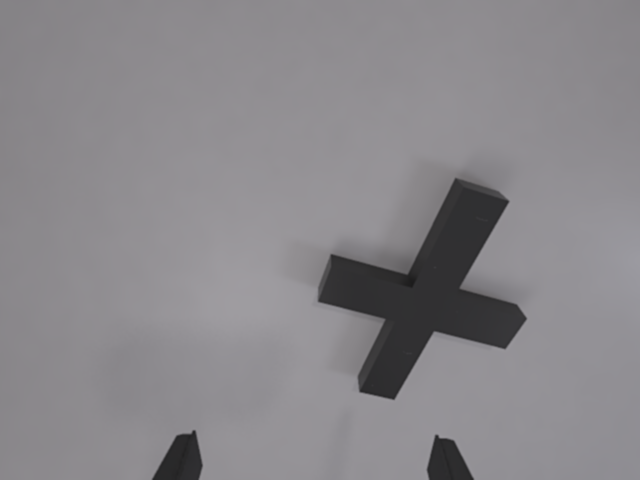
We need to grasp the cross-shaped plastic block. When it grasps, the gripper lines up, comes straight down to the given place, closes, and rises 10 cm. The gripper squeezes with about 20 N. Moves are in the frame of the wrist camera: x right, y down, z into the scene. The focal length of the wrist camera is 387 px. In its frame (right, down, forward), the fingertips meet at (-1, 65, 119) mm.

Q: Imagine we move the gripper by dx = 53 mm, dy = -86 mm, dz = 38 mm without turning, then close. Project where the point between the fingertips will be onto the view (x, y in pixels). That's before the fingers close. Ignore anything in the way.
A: (445, 187)

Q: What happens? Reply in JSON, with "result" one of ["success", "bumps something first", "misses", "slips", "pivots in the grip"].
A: {"result": "success"}
